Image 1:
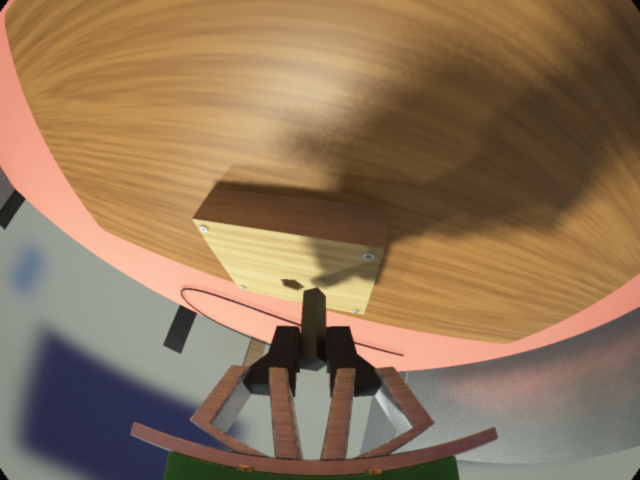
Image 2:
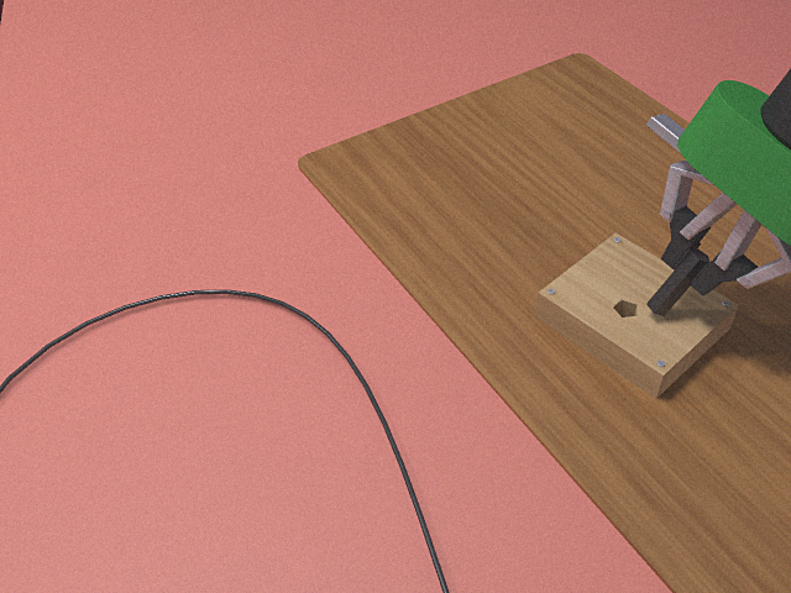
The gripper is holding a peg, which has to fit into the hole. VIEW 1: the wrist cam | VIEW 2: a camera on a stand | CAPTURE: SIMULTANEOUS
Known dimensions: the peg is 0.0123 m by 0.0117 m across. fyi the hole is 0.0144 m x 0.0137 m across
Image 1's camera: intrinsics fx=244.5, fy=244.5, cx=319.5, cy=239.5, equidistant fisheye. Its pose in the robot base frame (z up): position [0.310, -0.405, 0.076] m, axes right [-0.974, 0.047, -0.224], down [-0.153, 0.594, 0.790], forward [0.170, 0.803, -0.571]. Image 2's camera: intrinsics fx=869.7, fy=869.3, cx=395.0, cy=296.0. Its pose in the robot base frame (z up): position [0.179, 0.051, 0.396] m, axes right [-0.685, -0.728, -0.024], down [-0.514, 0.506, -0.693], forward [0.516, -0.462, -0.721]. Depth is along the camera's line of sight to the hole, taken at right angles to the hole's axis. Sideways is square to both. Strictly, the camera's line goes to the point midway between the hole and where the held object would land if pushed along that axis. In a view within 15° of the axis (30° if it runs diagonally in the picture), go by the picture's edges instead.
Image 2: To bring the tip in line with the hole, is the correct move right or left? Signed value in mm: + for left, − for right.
15.8
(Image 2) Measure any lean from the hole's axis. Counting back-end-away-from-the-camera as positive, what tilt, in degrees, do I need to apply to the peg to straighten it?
-16 degrees
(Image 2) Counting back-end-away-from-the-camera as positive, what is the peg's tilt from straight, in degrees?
16 degrees
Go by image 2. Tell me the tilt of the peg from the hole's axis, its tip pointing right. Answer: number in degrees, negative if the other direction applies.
-22
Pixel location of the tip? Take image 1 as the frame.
(313, 295)
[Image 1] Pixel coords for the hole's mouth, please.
(292, 284)
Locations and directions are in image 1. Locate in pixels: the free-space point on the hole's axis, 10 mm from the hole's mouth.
(287, 300)
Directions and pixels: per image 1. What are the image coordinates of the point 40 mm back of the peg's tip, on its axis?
(311, 360)
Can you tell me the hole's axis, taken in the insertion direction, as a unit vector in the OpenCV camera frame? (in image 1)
[0.22, -0.79, 0.57]
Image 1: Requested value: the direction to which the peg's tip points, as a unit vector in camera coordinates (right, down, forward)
[0.00, -0.50, 0.87]
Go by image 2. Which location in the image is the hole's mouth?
(626, 308)
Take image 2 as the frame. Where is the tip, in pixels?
(655, 308)
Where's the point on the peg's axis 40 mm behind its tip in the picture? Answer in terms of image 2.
(698, 258)
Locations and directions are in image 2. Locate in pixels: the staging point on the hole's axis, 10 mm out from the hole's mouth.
(629, 296)
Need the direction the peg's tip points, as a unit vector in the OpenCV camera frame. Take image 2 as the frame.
[-0.42, 0.70, 0.57]
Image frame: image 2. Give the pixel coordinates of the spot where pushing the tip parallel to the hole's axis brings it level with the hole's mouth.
(653, 316)
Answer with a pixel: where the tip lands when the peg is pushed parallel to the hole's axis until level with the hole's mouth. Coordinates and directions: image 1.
(316, 285)
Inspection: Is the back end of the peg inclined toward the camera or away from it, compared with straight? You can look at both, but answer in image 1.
The back end is inclined 26° toward the camera.
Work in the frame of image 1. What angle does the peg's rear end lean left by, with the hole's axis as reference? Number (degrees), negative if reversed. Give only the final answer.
-7
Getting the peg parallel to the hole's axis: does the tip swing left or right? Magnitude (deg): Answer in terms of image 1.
Right, 7°
